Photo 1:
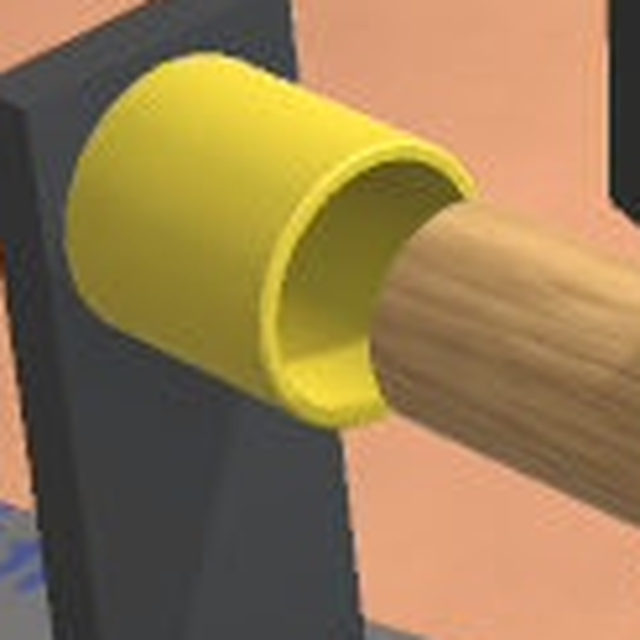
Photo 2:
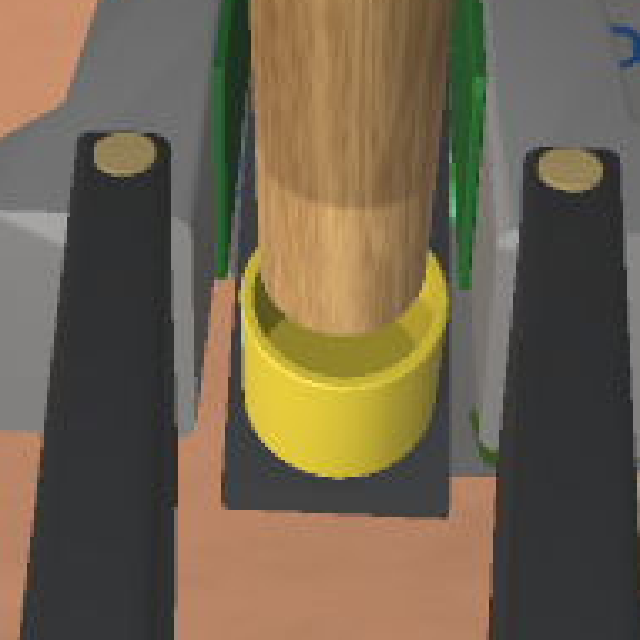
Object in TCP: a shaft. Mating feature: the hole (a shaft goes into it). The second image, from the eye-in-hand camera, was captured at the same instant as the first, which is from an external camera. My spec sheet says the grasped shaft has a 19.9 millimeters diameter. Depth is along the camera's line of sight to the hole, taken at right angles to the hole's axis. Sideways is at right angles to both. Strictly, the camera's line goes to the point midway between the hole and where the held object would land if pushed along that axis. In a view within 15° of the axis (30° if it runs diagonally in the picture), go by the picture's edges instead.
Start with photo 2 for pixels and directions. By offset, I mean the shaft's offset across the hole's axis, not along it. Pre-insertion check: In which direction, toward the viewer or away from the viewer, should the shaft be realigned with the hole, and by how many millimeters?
Away from the viewer, 0.8 mm

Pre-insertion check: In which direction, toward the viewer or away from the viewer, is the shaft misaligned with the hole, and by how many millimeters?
Toward the viewer, 0.8 mm
